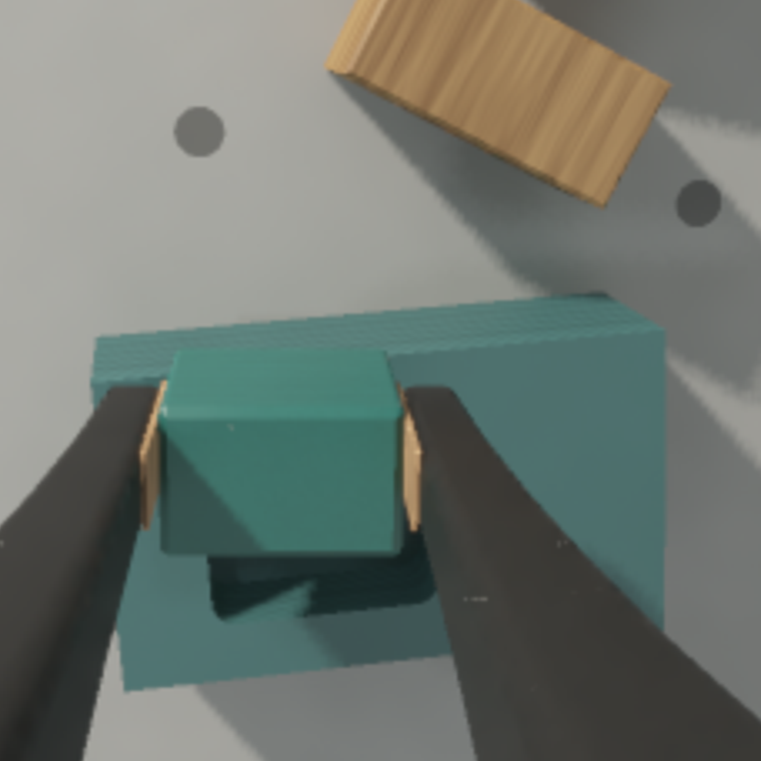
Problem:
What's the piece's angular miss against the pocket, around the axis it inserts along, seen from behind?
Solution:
4.2 degrees clockwise
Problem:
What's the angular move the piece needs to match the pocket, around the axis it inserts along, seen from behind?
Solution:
4.2 degrees counterclockwise
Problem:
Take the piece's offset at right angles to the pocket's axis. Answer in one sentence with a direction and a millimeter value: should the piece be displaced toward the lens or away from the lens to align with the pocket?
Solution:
It should be displaced 18 mm away from the lens.
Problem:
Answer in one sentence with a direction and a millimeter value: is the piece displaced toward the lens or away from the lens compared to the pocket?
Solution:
It is displaced 18 mm toward the lens.
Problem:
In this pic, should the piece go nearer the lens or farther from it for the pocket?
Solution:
Farther
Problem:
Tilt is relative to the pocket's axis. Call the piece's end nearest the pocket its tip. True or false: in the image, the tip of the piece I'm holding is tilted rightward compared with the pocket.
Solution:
True
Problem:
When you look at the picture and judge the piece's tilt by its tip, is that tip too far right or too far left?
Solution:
The tip is too far right.
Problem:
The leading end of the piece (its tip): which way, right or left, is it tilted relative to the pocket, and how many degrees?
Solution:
Right, 5.6°
